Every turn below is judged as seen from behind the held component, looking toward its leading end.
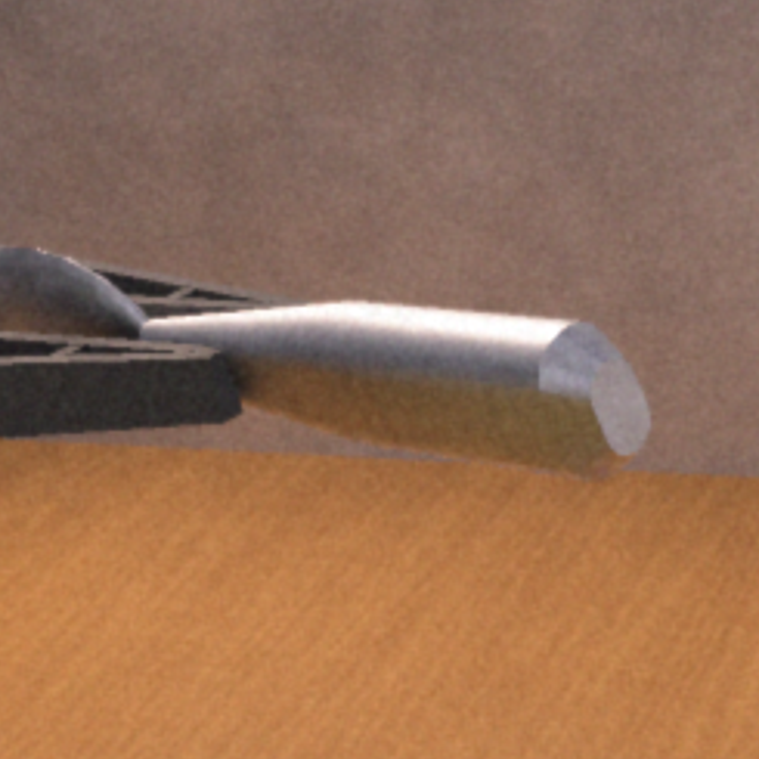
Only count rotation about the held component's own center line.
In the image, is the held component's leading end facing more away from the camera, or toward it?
Toward

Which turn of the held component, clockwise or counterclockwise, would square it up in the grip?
Counterclockwise
